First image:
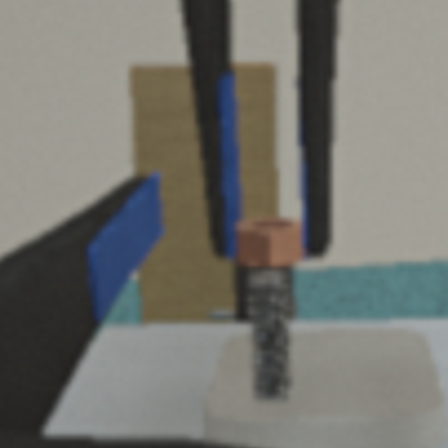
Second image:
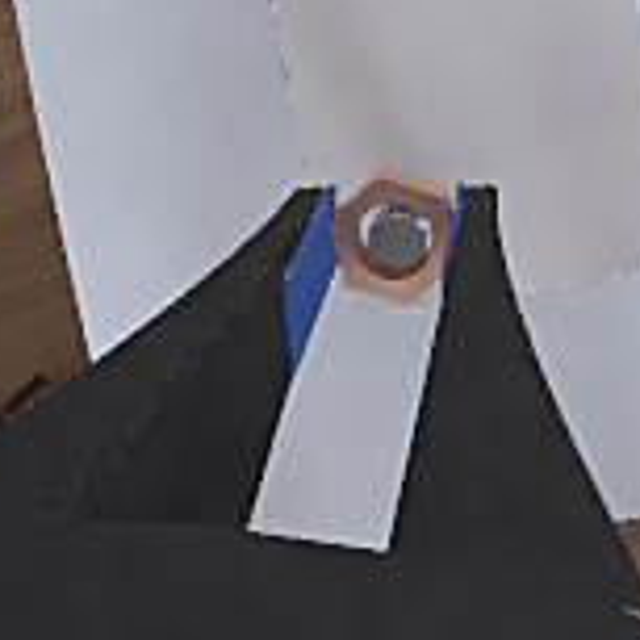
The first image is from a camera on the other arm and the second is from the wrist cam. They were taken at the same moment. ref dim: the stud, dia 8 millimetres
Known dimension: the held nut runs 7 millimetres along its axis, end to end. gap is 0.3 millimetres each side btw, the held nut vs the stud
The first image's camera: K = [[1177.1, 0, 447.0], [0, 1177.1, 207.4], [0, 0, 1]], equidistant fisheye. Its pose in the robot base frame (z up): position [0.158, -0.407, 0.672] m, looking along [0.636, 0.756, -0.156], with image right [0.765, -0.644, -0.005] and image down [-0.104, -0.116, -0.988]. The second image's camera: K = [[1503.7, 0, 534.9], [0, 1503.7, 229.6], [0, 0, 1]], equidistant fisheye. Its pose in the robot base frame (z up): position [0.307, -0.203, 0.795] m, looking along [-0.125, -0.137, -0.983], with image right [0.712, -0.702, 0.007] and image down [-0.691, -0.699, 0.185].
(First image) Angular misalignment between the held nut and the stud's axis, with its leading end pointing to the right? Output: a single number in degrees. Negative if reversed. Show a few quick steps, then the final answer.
Leading end at [272, 258]
10 mm back along its center line: [270, 208]
If it were straight, that would be at [270, 207]
The difference has a component of 0.4 px to the left
At about 5.19 px/mm, that's 0.4 / 5.19 = 0.1 mm
Its tail end leans asin(0.1 / 10) = 1° that way, so its leading end points to the right
Answer: +1

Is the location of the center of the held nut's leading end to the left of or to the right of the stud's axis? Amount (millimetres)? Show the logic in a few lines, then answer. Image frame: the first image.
Leading end at [272, 258], stud at [268, 275]
Gap along the axis ≈ 2.6 mm
Pushed straight on, it lands at [272, 272]
Its miss has a component of 4.5 px to the right
Scale that way ≈ 5.17 px/mm
Offset = 4.5 / 5.17 = 0.9 mm
Answer: 0.9 mm right

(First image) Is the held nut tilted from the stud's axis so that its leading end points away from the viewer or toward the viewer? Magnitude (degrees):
2° away

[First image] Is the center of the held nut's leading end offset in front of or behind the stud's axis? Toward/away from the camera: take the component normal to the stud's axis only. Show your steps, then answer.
The first image: leading end at [272, 258], stud at [268, 275]
The second image: leading end at [398, 228], stud at [398, 247]
Let g be the gap along the axis, d the offset away from the first image's camera, and s the offset to the right in the first image
s ≈ 0.9 mm
In the first image it looks 3.1 mm out along the axis: 0.98 g + 0.21 d = 3.1
In the second image it looks -2.0 mm out along the axis: 0.21 g - 0.78 d - 0.58 s = -2.0
Solving: g = 2.6 mm, d = 2.6 mm
Answer: behind

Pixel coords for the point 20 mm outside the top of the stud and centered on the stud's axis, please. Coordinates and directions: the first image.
[264, 171]

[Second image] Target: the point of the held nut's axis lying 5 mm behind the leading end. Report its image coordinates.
[394, 238]

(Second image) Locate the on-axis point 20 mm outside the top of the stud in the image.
[382, 285]

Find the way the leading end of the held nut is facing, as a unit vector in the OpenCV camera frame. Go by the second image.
[-0.01, -0.22, 0.97]

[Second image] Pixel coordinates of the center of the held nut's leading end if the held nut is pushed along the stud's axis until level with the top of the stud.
[400, 224]
